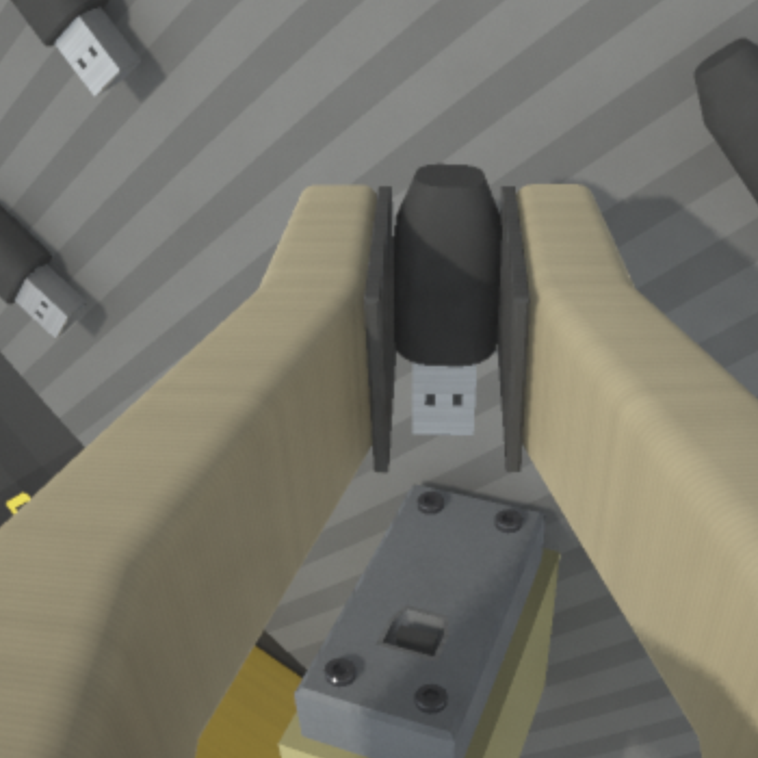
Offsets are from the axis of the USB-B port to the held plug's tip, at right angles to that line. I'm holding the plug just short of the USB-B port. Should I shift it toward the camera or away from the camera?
I should shift it toward the camera.
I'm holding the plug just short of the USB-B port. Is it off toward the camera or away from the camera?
It's off away from the camera.
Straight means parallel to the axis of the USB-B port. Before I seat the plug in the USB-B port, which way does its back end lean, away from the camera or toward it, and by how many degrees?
Away from the camera, by 4 degrees.
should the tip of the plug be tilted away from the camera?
yes
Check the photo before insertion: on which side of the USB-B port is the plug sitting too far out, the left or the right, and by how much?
The right, 4.2 mm
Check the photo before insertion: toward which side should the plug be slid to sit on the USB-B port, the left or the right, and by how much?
The left, 4.2 mm
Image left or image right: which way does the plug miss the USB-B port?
Image right
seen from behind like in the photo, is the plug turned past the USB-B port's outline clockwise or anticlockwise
anticlockwise
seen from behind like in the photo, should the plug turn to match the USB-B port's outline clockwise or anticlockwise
clockwise
